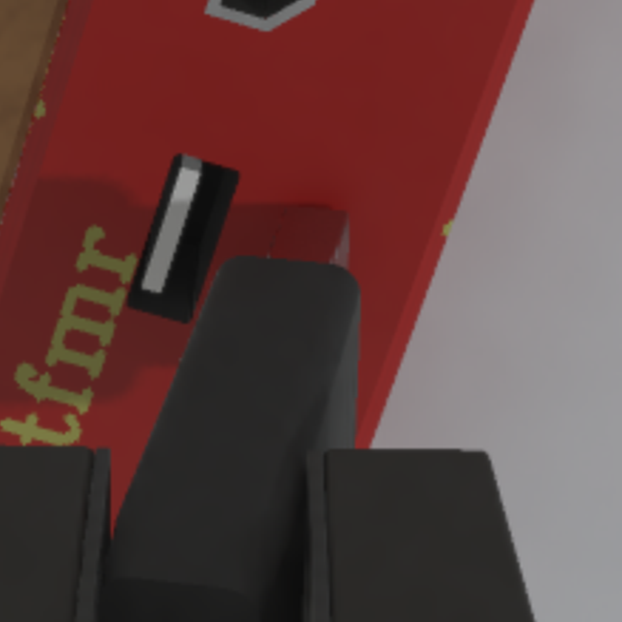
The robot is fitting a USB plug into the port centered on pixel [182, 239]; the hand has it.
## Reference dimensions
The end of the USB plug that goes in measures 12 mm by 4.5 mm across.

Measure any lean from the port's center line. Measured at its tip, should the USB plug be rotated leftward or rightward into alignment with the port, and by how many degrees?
Leftward, 8°
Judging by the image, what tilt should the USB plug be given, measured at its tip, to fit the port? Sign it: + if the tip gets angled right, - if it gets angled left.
-8°
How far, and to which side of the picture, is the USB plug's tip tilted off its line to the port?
8° to the right
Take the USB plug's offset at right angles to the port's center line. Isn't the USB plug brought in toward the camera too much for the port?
No
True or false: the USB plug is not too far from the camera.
False
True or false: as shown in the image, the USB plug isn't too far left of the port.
True
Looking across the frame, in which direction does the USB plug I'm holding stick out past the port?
To the right.
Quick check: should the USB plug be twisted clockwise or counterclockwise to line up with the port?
clockwise
